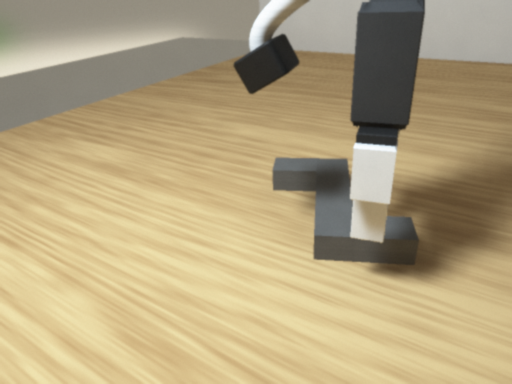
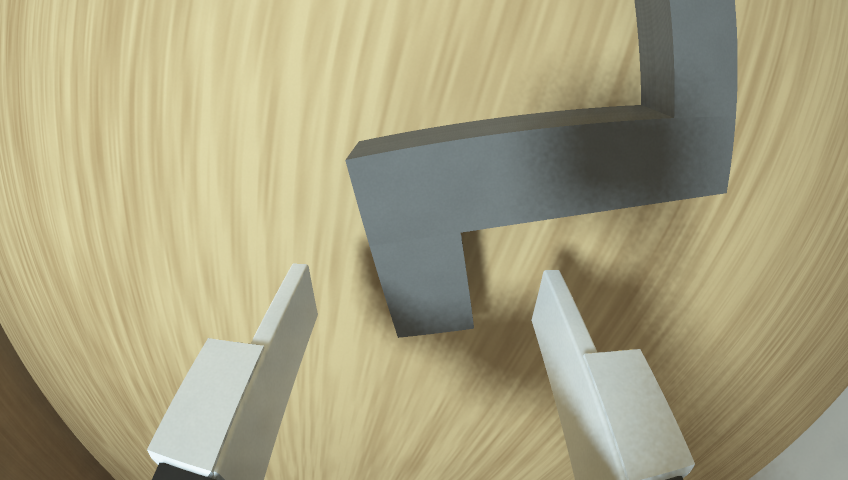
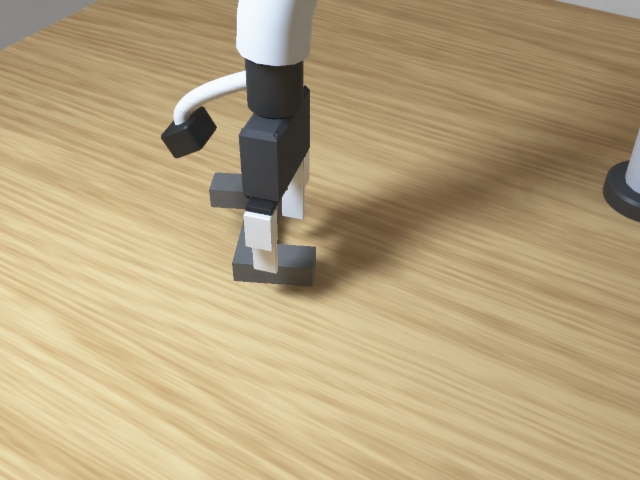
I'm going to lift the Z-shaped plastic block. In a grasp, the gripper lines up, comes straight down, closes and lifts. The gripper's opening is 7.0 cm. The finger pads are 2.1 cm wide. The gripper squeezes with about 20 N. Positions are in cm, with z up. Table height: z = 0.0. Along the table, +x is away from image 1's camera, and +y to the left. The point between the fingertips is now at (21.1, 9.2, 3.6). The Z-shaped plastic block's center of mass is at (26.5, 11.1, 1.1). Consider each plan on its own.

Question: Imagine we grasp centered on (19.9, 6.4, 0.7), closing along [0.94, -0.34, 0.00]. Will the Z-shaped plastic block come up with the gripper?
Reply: Yes

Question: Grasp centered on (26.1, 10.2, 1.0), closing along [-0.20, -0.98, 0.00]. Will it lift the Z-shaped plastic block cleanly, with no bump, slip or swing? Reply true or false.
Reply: true

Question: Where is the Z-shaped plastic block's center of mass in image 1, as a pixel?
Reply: (332, 201)

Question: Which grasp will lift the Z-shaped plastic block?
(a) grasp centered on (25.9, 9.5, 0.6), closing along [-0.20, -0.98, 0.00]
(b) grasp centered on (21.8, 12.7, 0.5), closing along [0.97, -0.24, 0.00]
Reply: (a)

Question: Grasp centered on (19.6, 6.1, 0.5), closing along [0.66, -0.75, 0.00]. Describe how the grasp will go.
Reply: It slips out as the fingers close.

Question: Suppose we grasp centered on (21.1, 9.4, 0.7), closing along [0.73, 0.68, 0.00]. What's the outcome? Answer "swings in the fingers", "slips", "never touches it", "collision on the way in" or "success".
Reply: collision on the way in

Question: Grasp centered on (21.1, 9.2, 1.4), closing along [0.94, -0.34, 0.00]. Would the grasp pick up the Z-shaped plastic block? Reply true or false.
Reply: true

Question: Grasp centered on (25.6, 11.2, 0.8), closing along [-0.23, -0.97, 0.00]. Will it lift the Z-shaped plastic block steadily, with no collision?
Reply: Yes.

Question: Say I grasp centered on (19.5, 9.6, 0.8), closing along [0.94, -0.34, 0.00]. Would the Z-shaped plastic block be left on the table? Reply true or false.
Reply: false

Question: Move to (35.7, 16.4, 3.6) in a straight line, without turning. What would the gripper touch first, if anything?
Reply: Nothing
